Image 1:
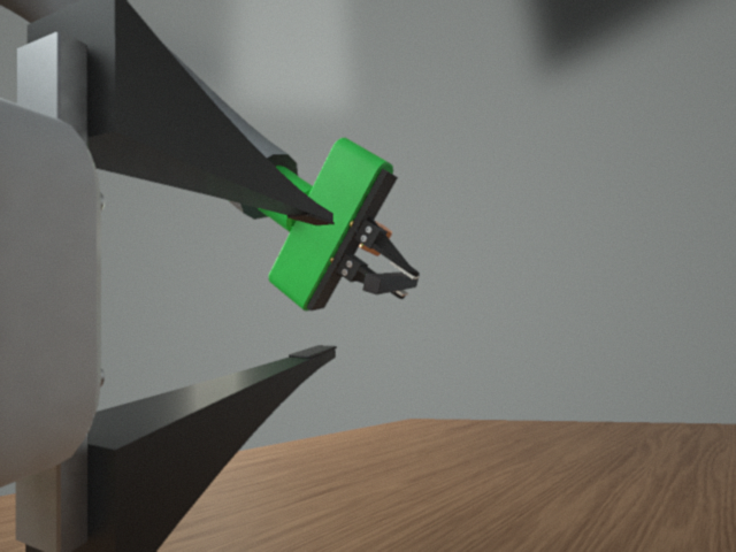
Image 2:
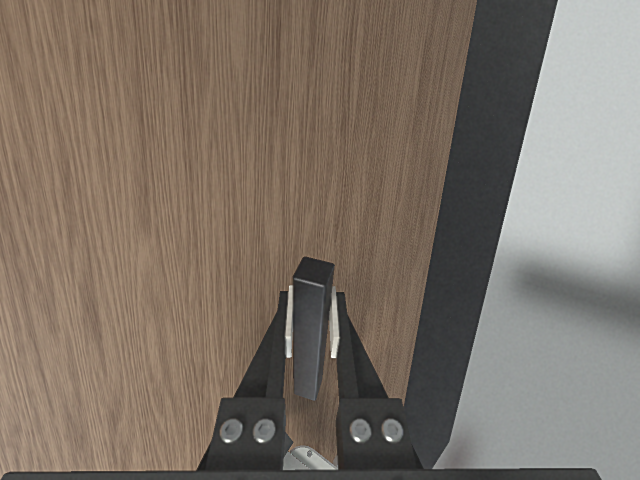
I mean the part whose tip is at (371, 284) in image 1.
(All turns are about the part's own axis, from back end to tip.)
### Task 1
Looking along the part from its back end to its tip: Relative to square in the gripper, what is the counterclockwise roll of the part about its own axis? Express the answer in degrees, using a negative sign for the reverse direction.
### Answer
-18
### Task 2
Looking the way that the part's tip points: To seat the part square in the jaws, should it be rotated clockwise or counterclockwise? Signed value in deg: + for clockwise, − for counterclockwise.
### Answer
-18
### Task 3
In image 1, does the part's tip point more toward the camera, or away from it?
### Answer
Toward
